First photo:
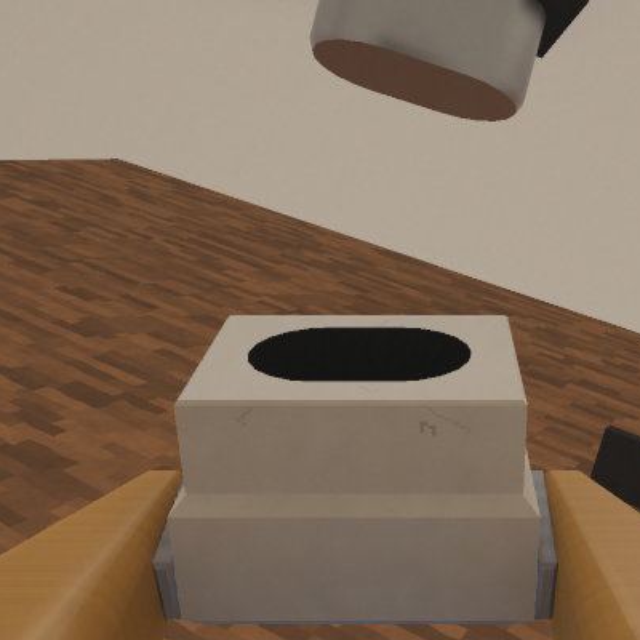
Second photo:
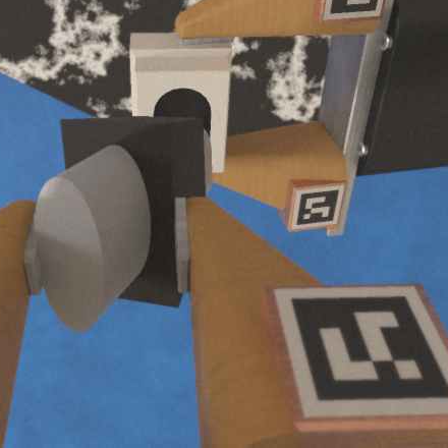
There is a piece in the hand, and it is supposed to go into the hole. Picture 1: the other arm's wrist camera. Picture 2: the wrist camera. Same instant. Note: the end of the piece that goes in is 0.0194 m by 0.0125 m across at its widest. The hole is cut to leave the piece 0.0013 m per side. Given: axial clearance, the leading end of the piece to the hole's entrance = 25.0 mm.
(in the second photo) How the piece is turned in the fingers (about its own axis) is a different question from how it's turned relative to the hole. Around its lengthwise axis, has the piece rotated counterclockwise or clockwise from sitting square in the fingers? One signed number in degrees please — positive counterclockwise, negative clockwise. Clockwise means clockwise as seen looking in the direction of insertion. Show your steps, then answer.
Across its tip, its midline runs from x=184, y=120 to x=188, y=198
Square in the fingers, that would run from x=186, y=120 to x=186, y=197
So it's rolled about 3° counterclockwise
So: 3
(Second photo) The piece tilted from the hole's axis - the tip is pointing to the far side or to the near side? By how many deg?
far side, 18 degrees
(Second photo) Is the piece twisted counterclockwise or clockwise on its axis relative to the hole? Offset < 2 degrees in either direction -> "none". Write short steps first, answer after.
Across its tip, its midline runs from x=184, y=120 to x=188, y=198
Matched to the hole, that would run from x=188, y=120 to x=184, y=197
So it's rolled about 6° counterclockwise
So: counterclockwise
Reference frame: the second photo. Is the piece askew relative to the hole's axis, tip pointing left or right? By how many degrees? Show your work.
Tip at x=186, y=159
50 mm back along its center line: x=73, y=253
If it were straight, that would be at x=204, y=337
The difference has a component of 119.2 px left
At about 6.56 px/mm, that's 119.2 / 6.56 = 18.2 mm
Its rear end leans asin(18.2 / 50) = 21° that way, so its tip points right
So: right, 21 degrees
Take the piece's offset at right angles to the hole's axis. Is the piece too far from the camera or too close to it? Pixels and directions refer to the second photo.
Too close to the camera, by 5.6 mm.
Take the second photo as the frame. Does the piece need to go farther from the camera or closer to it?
Farther from the camera, by 5.6 mm.
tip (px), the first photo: x=415, y=83
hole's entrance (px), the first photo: x=360, y=352
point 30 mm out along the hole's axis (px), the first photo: x=348, y=20
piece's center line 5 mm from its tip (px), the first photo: x=429, y=27
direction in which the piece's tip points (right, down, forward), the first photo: [-0.25, 0.97, 0.03]
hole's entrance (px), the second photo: x=182, y=125
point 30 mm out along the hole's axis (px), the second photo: x=188, y=193
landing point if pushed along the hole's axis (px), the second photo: x=181, y=106
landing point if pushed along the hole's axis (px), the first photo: x=417, y=351
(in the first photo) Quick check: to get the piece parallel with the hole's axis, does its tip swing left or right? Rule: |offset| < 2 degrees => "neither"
right
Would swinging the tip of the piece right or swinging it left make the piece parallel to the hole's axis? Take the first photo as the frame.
right
